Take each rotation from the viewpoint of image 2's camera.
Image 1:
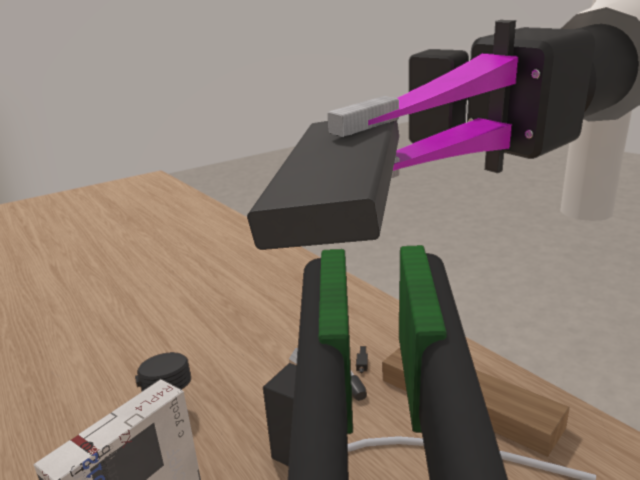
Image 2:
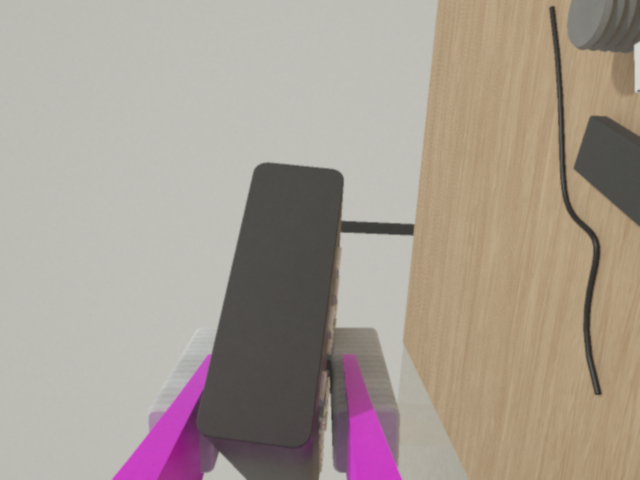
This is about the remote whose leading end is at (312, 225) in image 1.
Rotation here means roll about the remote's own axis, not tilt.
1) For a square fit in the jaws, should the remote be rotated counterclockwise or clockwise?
counterclockwise
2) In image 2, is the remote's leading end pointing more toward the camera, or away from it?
away
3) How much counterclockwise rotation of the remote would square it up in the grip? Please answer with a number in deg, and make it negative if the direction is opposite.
7.1
